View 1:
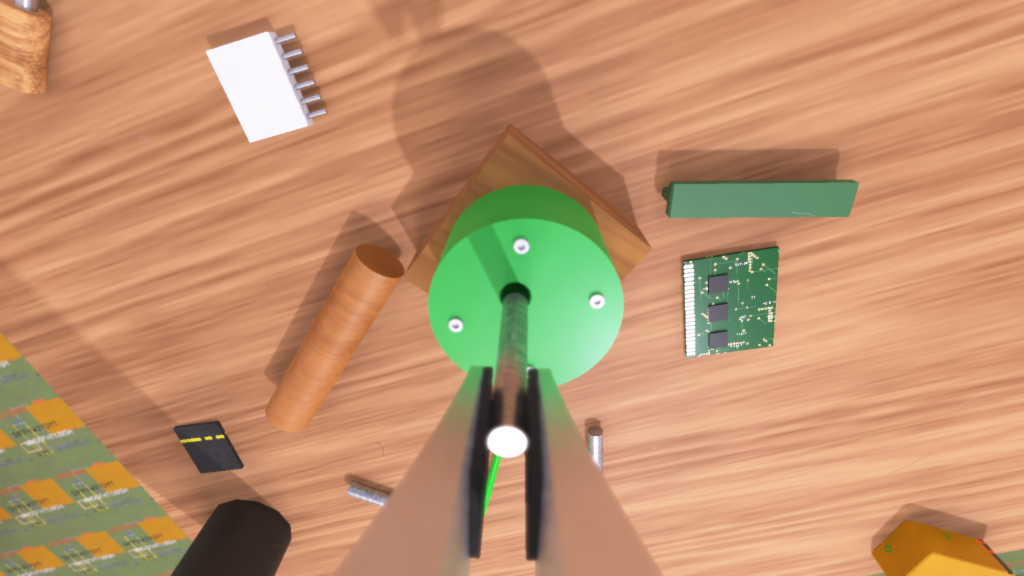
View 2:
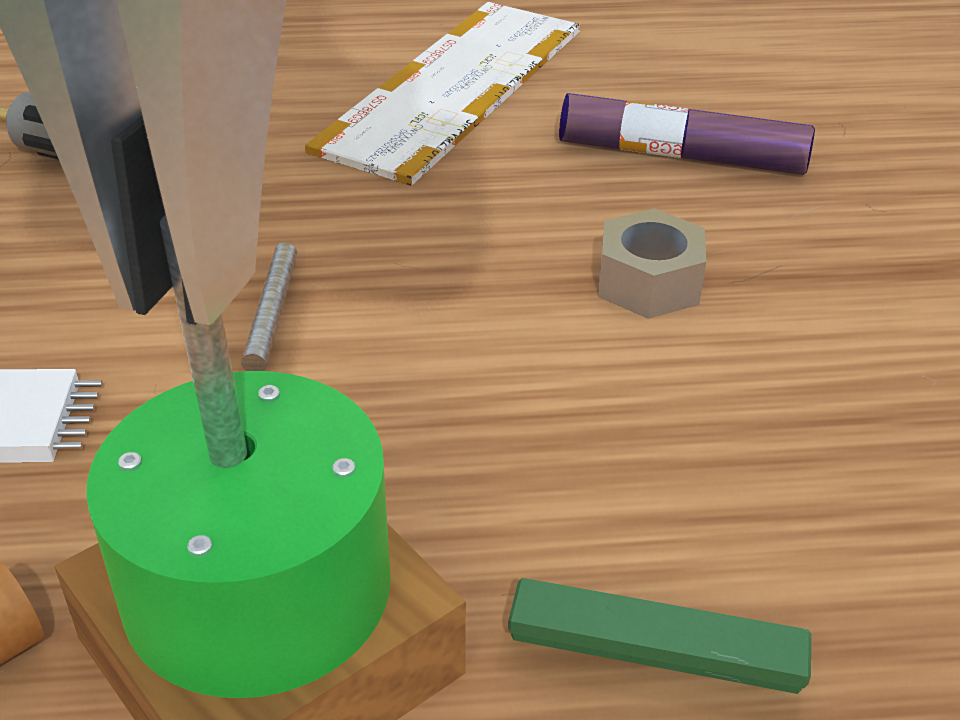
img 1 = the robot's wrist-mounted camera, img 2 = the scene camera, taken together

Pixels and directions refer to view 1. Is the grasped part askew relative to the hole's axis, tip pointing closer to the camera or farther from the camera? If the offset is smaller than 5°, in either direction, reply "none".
none
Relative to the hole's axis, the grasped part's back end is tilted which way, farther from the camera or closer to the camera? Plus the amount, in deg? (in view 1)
0°
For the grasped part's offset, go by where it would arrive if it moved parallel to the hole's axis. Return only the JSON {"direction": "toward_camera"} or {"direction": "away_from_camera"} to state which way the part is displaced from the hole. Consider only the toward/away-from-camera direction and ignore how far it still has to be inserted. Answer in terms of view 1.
{"direction": "away_from_camera"}
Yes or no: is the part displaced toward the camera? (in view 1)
No
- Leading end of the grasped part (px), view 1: x=515, y=304
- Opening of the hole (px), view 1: x=515, y=296
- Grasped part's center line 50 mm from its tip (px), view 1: x=508, y=420
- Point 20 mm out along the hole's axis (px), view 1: x=514, y=332
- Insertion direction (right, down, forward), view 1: [0.02, -0.44, 0.90]
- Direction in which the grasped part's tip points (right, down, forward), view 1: [0.03, -0.44, 0.89]
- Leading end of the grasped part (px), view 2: x=228, y=454
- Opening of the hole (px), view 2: x=232, y=446
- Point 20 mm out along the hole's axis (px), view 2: x=219, y=372
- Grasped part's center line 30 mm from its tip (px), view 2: x=205, y=339
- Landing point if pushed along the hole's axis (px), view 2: x=228, y=455
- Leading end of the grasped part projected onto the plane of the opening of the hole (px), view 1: x=515, y=303
